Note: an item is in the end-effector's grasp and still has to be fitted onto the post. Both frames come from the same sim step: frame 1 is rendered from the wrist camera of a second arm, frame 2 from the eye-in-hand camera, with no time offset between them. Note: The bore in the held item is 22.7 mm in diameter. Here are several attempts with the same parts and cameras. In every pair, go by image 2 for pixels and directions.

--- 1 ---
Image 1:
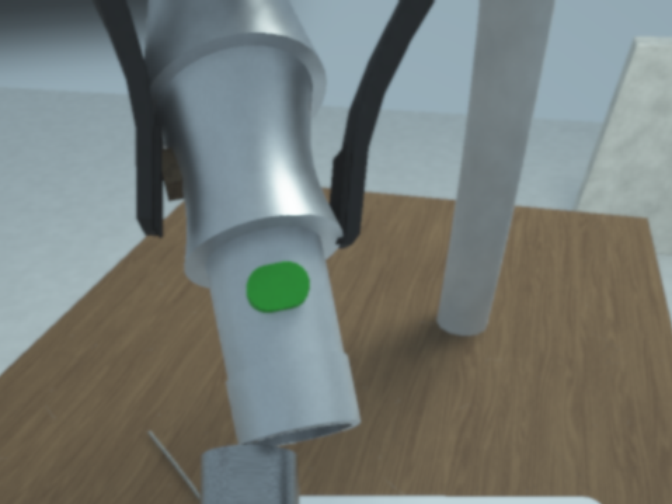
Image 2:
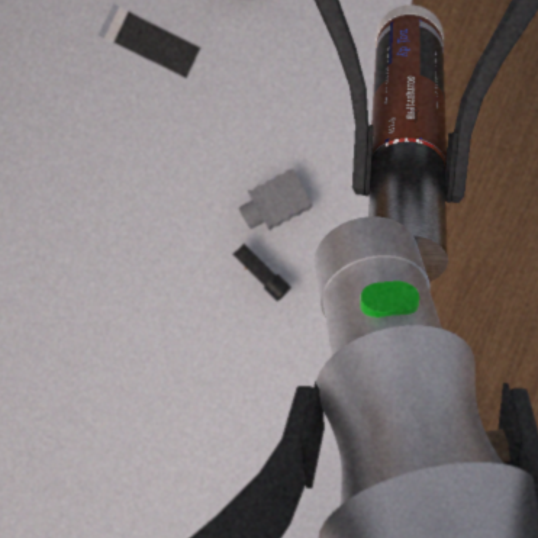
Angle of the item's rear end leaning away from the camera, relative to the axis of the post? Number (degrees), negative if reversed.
-10
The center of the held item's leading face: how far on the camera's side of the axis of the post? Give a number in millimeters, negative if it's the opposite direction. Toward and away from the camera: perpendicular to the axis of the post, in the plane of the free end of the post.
5.4
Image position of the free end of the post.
(406,262)
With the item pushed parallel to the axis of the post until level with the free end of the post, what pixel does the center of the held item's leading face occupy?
(367,247)
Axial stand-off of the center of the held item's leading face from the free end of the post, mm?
3.6 mm

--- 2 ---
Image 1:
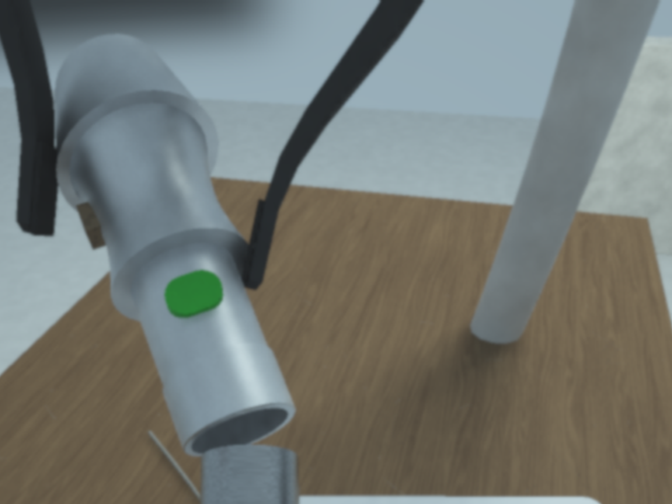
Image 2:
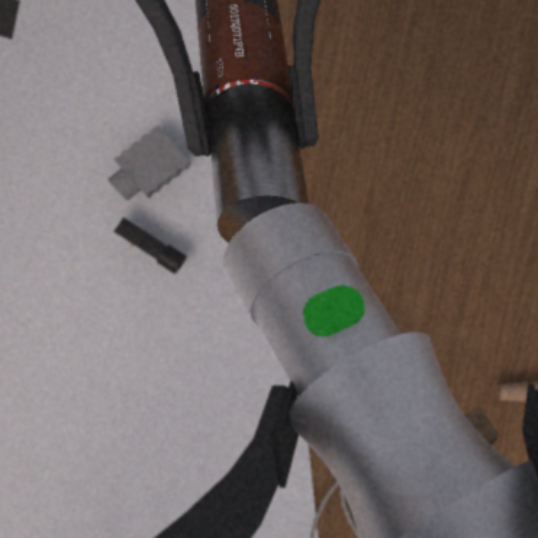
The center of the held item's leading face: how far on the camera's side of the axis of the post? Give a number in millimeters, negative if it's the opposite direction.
0.5
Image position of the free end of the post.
(265,225)
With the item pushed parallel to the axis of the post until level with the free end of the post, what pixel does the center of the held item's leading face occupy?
(274,223)
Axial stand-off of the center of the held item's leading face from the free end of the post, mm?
6.0 mm

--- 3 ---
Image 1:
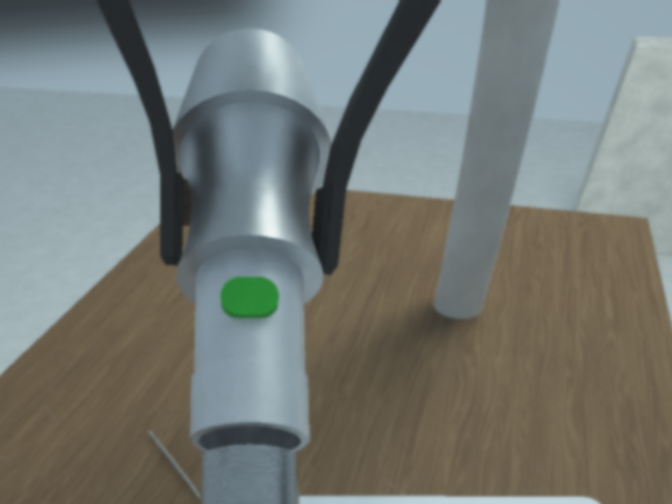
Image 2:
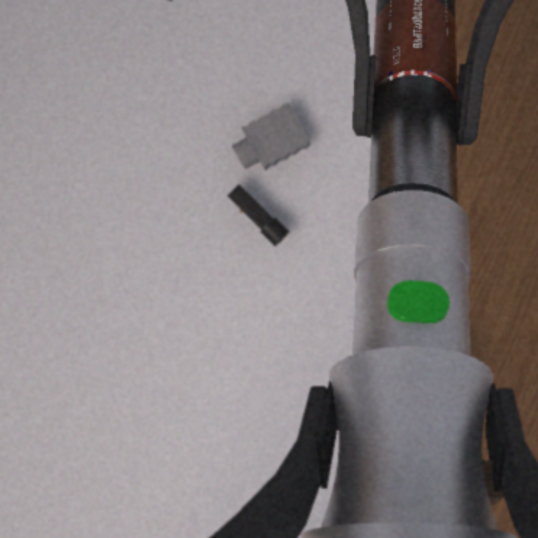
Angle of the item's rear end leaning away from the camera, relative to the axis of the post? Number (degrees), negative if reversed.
0
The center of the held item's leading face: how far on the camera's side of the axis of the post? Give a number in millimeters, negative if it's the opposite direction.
0.0
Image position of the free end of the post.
(413,213)
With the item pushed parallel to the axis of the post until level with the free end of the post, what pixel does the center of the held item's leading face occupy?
(413,213)
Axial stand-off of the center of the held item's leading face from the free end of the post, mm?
3.7 mm

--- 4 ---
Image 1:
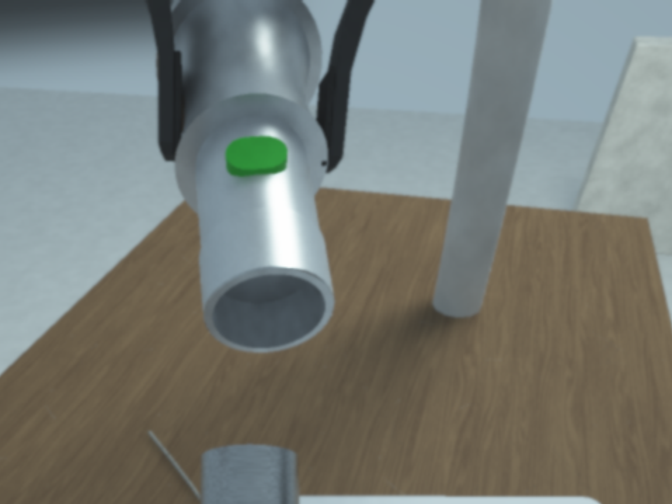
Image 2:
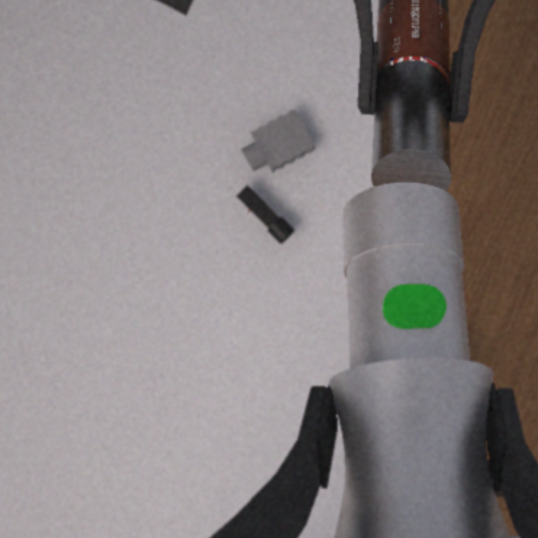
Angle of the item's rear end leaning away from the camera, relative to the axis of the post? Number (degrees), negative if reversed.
10
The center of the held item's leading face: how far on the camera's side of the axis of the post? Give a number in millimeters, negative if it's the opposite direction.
16.7
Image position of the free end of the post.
(411,179)
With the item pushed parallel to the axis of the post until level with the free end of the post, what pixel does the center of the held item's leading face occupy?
(402,131)
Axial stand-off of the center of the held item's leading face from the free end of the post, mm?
25.4 mm
